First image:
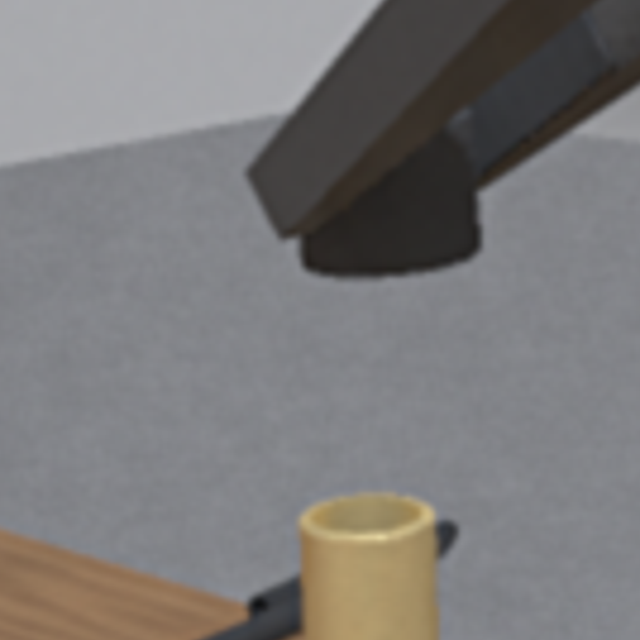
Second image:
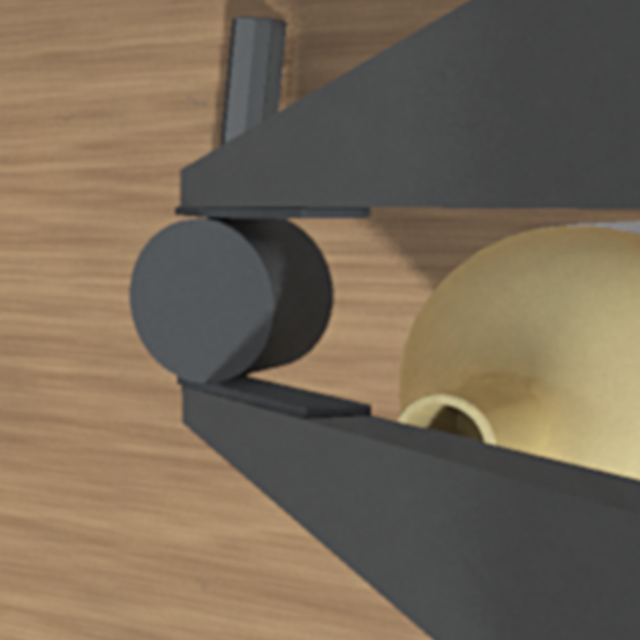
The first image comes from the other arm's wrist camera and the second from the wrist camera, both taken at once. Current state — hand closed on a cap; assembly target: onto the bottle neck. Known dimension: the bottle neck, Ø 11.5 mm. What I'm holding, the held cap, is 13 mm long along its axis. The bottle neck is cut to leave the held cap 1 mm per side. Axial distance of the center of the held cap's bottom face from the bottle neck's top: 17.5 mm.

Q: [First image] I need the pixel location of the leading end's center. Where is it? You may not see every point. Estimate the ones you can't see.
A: [392, 258]

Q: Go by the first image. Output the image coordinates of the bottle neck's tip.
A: [366, 515]

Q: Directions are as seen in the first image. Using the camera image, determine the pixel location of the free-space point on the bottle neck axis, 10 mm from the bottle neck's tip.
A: [362, 403]

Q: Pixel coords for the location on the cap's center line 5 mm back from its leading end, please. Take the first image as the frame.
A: [386, 205]

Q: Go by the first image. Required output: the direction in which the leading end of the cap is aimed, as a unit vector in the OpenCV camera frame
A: [0.06, 0.96, 0.27]

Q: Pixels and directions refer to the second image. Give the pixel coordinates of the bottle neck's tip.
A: [442, 445]

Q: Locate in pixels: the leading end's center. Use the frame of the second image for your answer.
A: [262, 290]

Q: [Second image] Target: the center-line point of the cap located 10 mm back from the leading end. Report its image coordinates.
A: [213, 298]

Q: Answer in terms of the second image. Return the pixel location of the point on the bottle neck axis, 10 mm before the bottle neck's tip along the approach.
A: [407, 457]

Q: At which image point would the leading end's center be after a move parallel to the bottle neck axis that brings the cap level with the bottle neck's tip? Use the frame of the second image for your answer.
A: [331, 283]

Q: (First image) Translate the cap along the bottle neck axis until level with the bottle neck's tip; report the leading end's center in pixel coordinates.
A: [399, 438]

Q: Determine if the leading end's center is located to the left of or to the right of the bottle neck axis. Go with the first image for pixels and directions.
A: Right

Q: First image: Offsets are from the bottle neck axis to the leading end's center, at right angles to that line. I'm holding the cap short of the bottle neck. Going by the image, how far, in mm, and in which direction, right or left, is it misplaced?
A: 3.2 mm, right

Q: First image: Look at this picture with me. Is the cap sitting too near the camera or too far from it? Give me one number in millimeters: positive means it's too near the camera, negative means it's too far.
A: -21.6 mm

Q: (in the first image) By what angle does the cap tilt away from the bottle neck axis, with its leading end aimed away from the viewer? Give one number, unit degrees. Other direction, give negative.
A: -1
